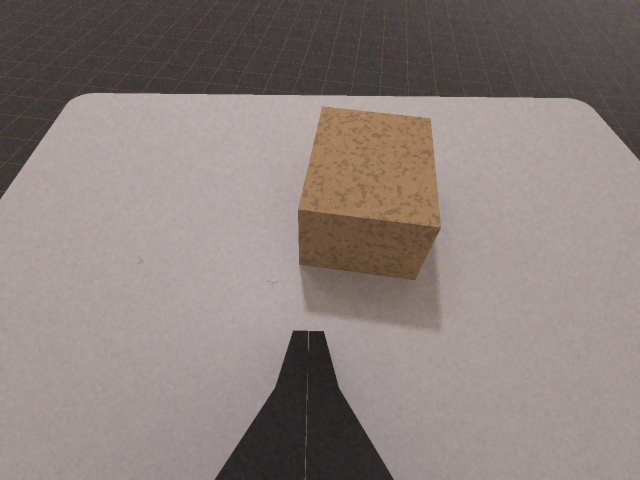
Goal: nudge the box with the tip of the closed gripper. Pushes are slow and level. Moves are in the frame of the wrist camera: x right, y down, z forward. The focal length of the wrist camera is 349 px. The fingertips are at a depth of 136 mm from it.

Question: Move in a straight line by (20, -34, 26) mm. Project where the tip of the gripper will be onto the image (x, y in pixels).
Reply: (352, 249)

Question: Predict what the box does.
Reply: It slides along with almost no turn.

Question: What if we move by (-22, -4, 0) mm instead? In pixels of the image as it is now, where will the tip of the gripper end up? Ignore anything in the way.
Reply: (252, 327)

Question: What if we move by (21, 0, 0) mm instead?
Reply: (362, 338)

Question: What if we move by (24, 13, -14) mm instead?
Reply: (375, 386)

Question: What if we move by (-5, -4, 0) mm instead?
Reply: (296, 329)

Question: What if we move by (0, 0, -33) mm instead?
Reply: (305, 371)
